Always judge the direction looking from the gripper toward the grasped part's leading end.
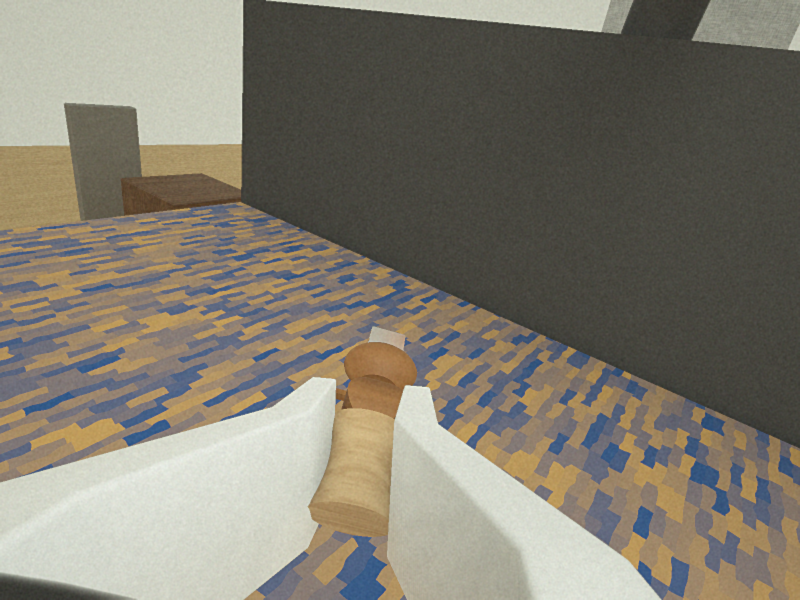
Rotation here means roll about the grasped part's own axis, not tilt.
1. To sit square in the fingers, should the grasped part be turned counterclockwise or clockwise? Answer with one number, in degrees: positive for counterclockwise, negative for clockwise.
15.2
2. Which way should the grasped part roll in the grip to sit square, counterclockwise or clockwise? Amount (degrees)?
Counterclockwise, 15.2°
